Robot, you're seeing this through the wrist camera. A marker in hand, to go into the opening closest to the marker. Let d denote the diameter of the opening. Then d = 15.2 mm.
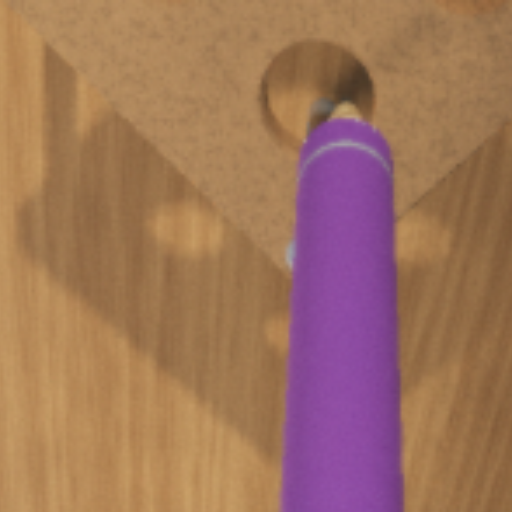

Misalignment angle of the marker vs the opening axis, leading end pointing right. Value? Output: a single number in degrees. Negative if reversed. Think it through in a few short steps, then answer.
Leading end at (346, 101)
50 mm back along its center line: (344, 313)
If it were straight, that would be at (331, 312)
The difference has a component of 12.9 px right
At about 8.99 px/mm, that's 12.9 / 8.99 = 1.4 mm
Its back end leans asin(1.4 / 50) = 2° that way, so its leading end points left
Answer: -2

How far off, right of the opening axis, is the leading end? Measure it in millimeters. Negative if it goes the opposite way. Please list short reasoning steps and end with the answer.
Leading end at (346, 101), opening at (319, 104)
Gap along the axis ≈ 2.0 mm
Pushed straight in, it lands at (346, 95)
Its miss has a component of 26.5 px right
Scale that way ≈ 7.4 px/mm
Offset = 26.5 / 7.4 = 3.6 mm
Answer: 3.6

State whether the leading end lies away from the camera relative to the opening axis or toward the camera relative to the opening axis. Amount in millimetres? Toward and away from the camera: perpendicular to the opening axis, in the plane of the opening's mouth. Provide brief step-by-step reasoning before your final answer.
Leading end at (346, 101), opening at (319, 104)
Gap along the axis ≈ 2.0 mm
Pushed straight in, it lands at (346, 95)
Its miss has a component of 12.1 px toward the camera
Scale that way ≈ 7.72 px/mm
Offset = 12.1 / 7.72 = 1.6 mm
Answer: Toward, 1.6 mm

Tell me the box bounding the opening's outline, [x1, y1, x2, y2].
[263, 44, 375, 160]

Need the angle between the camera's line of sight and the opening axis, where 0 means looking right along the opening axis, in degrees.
24°
